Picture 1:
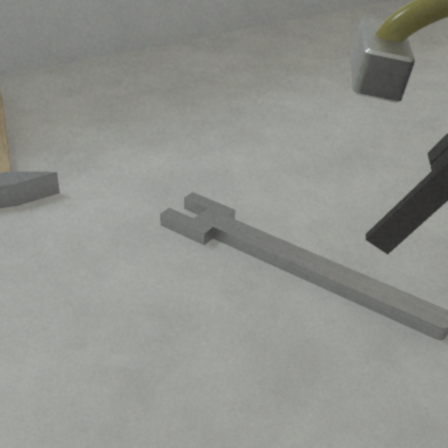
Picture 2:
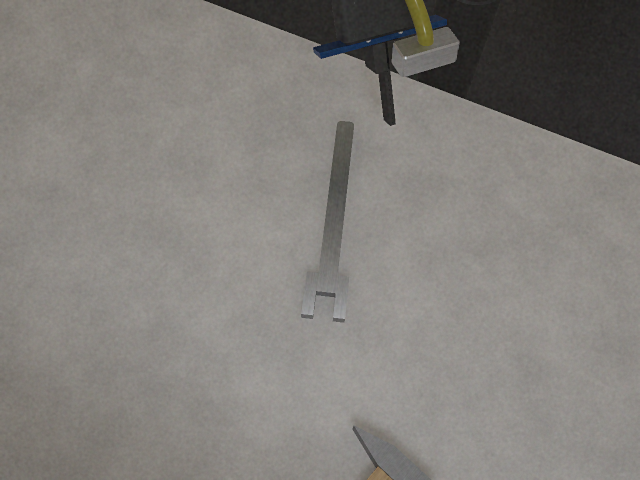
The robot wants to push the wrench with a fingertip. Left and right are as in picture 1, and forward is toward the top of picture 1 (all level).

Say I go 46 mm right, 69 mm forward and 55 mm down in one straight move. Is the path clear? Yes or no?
Yes
